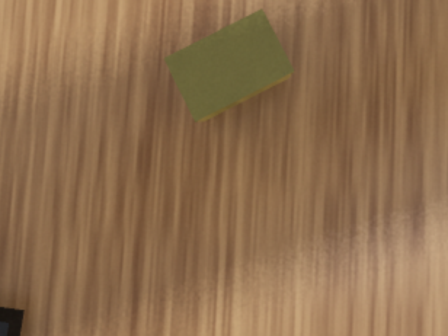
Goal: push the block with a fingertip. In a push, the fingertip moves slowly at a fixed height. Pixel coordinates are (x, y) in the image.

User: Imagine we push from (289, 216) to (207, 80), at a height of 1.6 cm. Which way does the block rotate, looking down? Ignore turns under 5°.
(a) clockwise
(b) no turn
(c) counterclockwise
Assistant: a
